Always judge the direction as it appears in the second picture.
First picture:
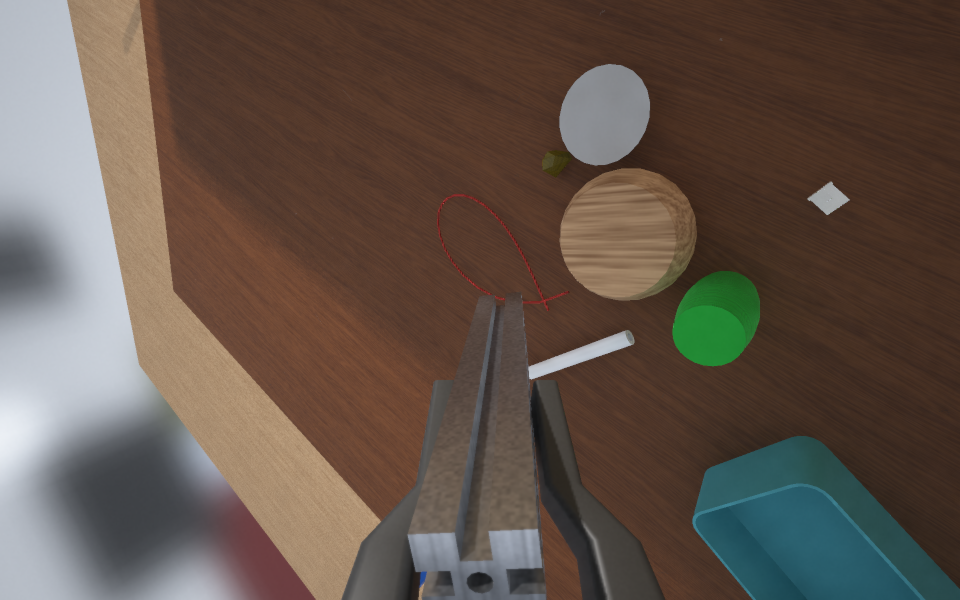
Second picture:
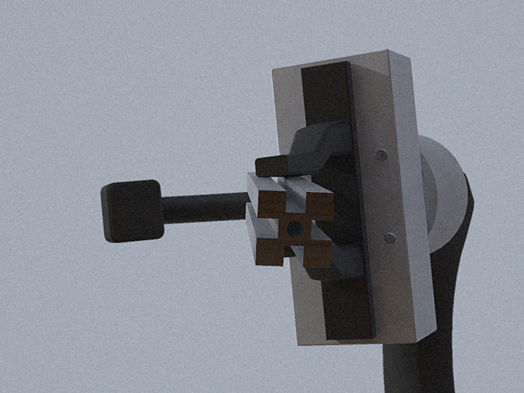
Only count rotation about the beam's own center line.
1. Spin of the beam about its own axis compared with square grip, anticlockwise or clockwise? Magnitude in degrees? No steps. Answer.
8° clockwise
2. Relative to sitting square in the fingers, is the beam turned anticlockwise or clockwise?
Clockwise
